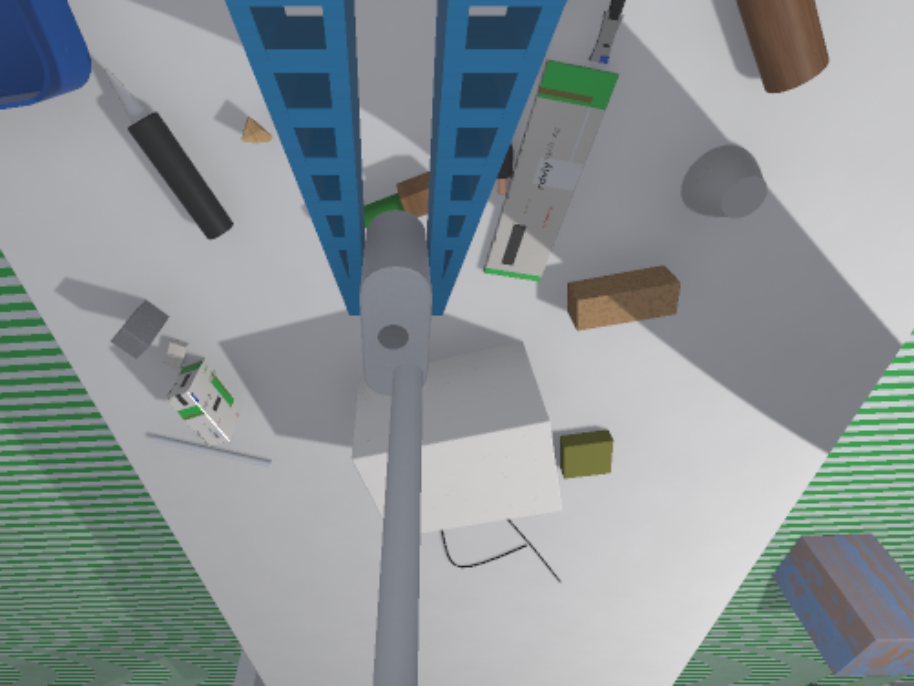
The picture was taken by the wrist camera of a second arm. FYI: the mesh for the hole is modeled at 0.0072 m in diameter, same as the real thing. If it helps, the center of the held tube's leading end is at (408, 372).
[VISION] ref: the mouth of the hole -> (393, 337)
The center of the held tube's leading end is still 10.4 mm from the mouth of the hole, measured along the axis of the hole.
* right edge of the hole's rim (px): (408, 337)
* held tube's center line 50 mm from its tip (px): (397, 627)
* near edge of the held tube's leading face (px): (407, 363)
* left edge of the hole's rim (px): (377, 337)
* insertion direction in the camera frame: [0.00, -0.64, 0.76]
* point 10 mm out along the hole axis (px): (393, 365)
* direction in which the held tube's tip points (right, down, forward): [0.05, -0.78, 0.62]
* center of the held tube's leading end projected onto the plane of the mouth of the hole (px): (407, 343)
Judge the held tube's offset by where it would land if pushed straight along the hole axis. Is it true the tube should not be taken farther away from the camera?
Yes
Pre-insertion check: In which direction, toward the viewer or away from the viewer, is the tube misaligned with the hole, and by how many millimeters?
Away from the viewer, 1.9 mm
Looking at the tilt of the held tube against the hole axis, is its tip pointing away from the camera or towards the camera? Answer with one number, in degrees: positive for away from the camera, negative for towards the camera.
-11.2
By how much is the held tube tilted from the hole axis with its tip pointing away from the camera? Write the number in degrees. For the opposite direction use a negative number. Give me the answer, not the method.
-11.2
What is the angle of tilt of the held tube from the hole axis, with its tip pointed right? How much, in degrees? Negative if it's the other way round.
2.9
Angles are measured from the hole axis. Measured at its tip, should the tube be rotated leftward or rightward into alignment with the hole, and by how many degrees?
Leftward, 2.9°
